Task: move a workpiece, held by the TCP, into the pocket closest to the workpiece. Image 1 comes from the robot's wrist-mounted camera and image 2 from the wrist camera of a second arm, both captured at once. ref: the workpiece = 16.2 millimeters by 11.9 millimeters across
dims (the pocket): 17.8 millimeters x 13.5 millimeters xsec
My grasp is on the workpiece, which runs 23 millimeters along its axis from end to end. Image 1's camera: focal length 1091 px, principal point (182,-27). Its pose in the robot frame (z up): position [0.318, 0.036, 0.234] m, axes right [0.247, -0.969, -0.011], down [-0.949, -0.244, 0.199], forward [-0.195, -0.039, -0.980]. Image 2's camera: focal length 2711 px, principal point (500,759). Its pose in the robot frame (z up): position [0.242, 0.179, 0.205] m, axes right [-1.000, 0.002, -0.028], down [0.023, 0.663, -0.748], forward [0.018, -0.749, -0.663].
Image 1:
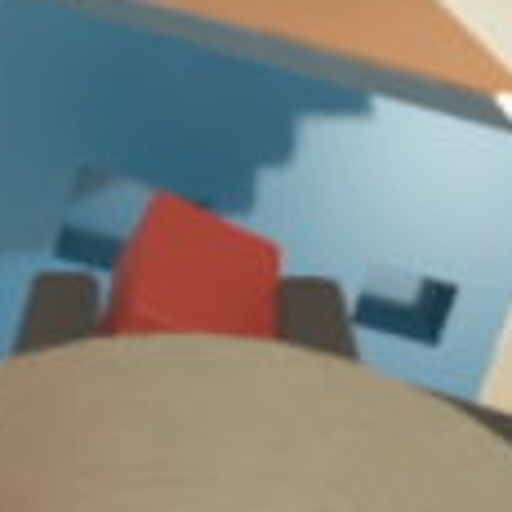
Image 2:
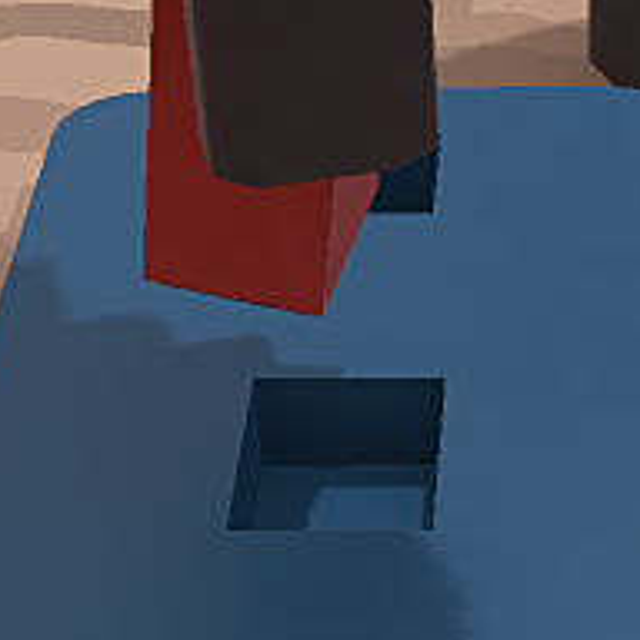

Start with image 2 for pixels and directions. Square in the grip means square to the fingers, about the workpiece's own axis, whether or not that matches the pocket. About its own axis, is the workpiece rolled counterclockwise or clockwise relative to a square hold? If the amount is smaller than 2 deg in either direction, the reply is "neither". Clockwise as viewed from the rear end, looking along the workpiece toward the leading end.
clockwise
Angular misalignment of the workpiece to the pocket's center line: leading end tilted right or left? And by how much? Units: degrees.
8 deg left
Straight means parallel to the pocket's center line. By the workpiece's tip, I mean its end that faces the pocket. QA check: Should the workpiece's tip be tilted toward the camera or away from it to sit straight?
The tip should be tilted 3° toward the camera.
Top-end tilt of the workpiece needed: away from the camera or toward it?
The top end needs tilting 3° away from the camera.
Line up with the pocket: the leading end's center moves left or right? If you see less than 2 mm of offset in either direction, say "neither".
right
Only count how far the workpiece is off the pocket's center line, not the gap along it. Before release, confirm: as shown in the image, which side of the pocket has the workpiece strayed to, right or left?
Left
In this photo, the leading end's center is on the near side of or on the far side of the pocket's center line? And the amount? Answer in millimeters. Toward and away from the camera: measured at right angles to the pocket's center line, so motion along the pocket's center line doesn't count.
8.1 mm to the far side
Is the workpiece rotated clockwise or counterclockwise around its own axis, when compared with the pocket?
clockwise
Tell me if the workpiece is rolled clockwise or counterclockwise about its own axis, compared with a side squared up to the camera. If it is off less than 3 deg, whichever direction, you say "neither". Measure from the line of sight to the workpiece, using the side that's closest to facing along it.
clockwise
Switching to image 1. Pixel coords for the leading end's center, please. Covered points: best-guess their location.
(196,252)
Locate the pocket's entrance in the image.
(131,229)
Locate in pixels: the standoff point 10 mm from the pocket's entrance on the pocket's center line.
(126,264)
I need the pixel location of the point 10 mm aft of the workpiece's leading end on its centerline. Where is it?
(190,303)
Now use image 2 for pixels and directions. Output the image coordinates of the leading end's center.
(263,239)
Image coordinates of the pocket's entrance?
(339,451)
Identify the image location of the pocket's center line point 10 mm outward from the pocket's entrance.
(329,325)
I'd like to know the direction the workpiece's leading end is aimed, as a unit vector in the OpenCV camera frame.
[-0.12, 0.72, 0.69]
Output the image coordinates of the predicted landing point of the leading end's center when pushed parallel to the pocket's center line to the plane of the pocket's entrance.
(277,390)
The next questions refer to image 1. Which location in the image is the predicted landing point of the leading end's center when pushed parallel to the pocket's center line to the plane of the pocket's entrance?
(196,211)
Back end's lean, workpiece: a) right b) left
b
